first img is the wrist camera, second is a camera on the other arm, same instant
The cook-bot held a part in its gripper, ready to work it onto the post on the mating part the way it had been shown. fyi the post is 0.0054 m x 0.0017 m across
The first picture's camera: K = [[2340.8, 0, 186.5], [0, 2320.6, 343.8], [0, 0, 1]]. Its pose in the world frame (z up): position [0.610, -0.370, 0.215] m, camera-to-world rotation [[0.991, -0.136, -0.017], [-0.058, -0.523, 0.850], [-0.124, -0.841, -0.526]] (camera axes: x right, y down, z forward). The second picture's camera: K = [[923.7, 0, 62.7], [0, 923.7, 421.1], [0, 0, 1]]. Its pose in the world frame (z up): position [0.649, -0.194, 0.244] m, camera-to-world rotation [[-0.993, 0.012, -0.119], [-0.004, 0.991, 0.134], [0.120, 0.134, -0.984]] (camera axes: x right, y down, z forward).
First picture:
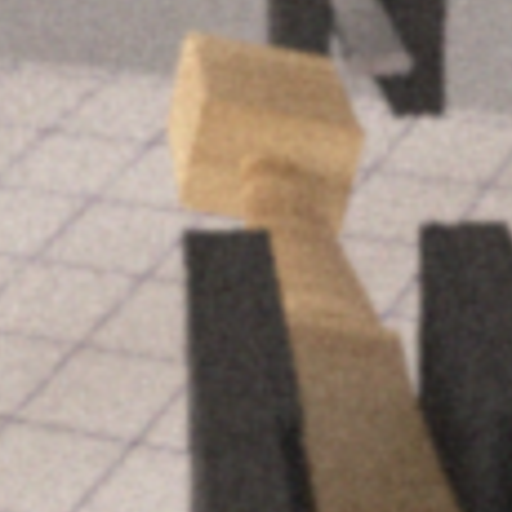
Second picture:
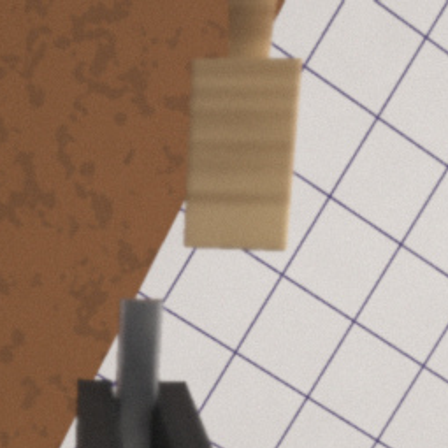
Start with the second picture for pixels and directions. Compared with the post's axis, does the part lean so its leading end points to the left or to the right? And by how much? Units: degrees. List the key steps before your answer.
Leading end at [235, 245]
20 mm back along its center line: [247, 69]
If it were straight, that would be at [250, 69]
The difference has a component of 3.0 px to the left
At about 8.86 px/mm, that's 3.0 / 8.86 = 0.3 mm
Its back end leans asin(0.3 / 20) = 1° that way, so its leading end points to the right
=> right, 1°
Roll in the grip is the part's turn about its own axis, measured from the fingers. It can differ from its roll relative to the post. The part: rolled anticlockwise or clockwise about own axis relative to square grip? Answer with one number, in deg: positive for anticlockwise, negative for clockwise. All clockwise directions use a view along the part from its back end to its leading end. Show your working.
Across its leading end, its midline runs from [186, 243] to [286, 247]
Square in the fingers, that would run from [186, 245] to [285, 245]
So it's rolled about 14° clockwise
=> -14
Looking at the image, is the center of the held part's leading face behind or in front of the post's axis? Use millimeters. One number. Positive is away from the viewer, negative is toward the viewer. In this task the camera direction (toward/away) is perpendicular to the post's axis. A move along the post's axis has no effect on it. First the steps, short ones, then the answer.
The second picture: leading end at [235, 245], post at [141, 299]
The first picture: leading end at [249, 93], post at [379, 64]
Let g be the gap along the axis, d the offset away from the second picture's camera, and s the offset to the right in the second picture
s ≈ 11.0 mm
In the second picture it looks 7.0 mm out along the axis: 0.98 g + 0.18 d - 0.01 s = 7.0
In the first picture it looks -2.1 mm out along the axis: 0.27 g + 0.82 d - 0.51 s = -2.1
Solving: g = 6.9 mm, d = 2.0 mm
=> +2.0
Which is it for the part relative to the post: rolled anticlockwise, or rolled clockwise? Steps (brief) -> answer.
Across its leading end, its midline runs from [186, 243] to [286, 247]
Matched to the post, that would run from [186, 245] to [285, 245]
So it's rolled about 14° clockwise
=> clockwise
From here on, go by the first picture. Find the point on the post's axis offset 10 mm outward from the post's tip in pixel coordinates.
[393, 95]
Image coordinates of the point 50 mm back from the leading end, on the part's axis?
[313, 308]
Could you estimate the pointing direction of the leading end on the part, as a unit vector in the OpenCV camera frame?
[-0.05, -0.36, 0.93]
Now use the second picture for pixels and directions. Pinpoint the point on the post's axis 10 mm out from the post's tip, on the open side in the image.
[145, 216]
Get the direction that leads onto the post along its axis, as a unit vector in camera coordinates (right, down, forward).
[-0.03, 0.95, 0.31]
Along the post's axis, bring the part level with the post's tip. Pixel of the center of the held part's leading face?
[231, 301]
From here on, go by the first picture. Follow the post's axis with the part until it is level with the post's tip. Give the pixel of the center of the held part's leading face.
[244, 72]
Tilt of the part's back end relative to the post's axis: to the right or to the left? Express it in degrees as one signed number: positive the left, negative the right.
-1
